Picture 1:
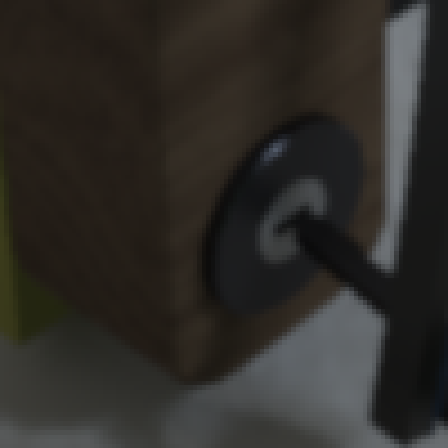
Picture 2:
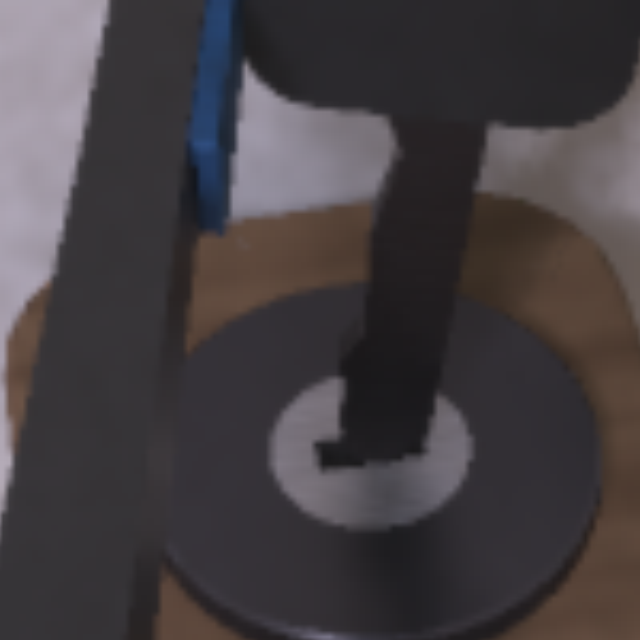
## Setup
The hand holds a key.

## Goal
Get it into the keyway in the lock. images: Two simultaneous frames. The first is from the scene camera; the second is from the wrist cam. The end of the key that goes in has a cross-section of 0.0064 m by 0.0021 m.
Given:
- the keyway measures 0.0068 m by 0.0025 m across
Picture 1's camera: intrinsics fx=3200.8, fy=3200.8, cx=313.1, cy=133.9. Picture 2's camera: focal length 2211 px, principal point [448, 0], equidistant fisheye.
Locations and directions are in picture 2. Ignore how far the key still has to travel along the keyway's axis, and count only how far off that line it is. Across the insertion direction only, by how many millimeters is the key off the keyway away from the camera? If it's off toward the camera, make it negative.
-1 mm
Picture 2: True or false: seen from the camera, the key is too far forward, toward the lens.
True
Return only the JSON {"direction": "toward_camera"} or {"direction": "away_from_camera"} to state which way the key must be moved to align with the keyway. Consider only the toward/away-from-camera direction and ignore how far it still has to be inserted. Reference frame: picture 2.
{"direction": "away_from_camera"}
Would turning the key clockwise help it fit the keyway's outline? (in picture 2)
No.
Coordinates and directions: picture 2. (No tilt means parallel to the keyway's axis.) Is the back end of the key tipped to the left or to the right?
right
